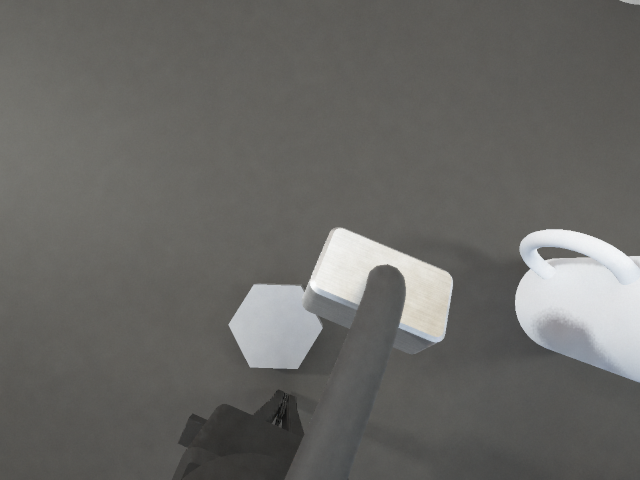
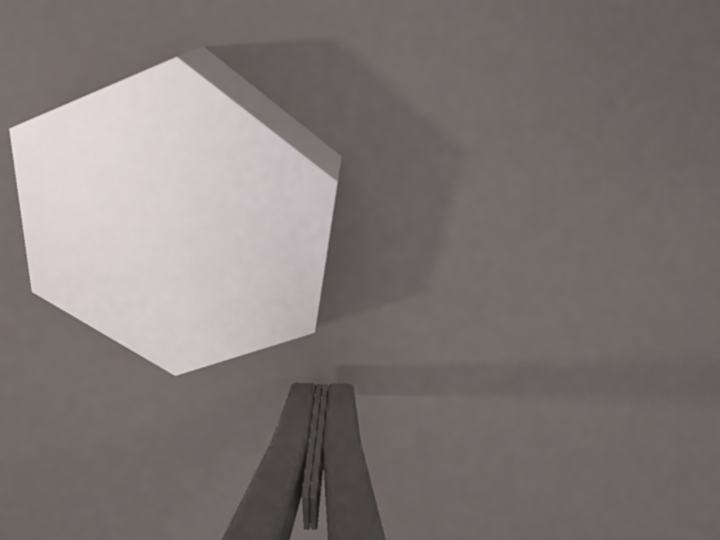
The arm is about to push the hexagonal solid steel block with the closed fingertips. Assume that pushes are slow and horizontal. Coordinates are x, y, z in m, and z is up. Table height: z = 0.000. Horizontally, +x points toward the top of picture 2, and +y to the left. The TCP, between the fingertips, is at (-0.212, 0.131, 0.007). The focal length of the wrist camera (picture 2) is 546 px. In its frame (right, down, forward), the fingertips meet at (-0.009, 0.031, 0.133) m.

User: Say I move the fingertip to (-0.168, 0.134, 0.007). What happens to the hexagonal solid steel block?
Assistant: It slides, and turns counterclockwise by about 25° (seen from above).
